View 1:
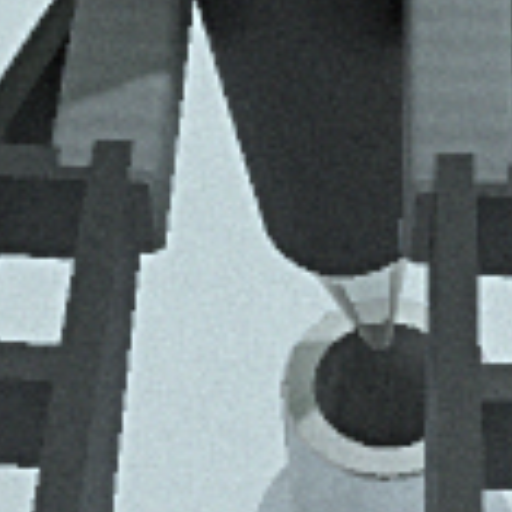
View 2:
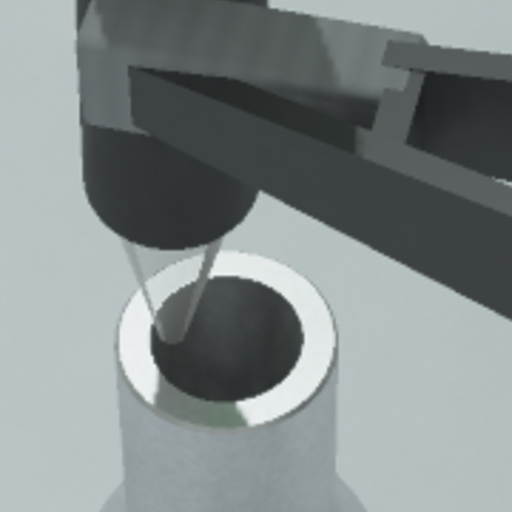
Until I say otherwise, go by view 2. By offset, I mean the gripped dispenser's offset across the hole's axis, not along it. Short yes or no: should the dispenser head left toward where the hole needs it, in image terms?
No

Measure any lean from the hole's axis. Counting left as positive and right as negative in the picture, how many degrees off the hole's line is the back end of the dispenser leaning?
-1.5°

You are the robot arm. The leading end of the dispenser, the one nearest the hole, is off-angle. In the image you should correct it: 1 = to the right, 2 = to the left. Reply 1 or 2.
1

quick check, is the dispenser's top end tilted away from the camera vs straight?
no

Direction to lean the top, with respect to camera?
Away from the camera.

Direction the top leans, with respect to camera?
Toward the camera.
